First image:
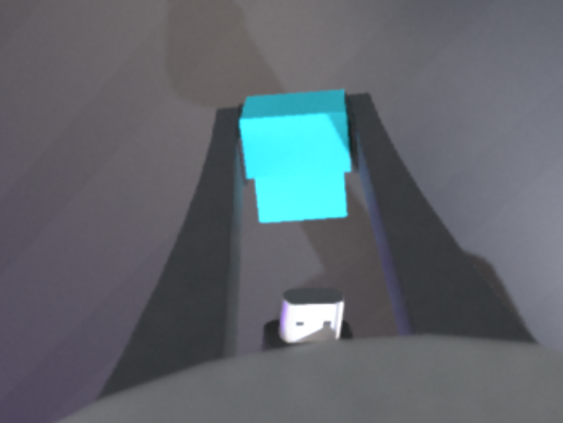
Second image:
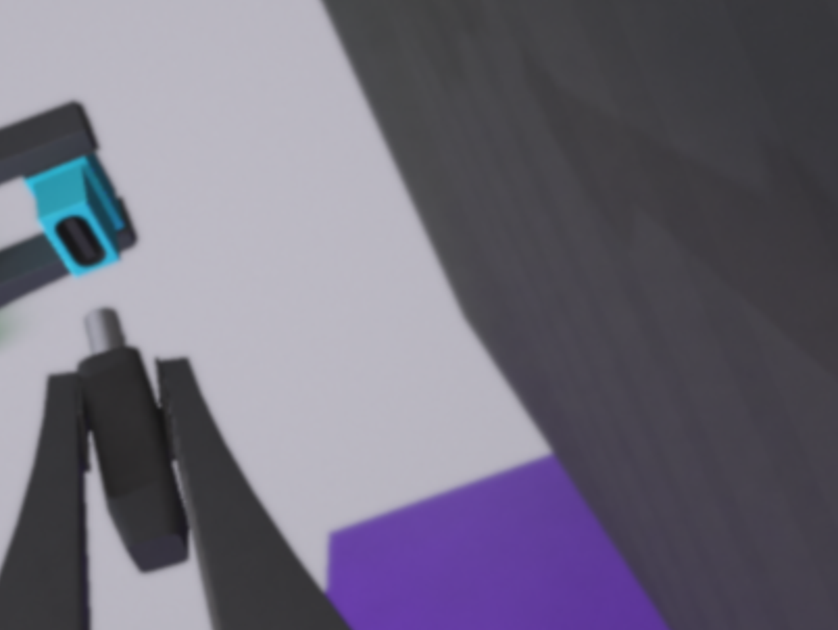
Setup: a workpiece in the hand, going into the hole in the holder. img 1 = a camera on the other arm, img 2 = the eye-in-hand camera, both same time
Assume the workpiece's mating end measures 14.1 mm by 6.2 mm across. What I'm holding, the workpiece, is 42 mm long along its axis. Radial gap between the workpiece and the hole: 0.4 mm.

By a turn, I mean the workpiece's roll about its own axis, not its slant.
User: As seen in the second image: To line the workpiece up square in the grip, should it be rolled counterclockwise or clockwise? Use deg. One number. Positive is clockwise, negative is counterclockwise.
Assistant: 7.4

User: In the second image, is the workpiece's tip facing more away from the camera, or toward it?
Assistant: away

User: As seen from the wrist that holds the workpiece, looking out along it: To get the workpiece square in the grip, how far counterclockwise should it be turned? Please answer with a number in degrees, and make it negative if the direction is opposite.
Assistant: -7.4

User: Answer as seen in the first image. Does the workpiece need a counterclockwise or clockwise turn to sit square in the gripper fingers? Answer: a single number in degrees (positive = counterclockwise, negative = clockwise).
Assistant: 7.4
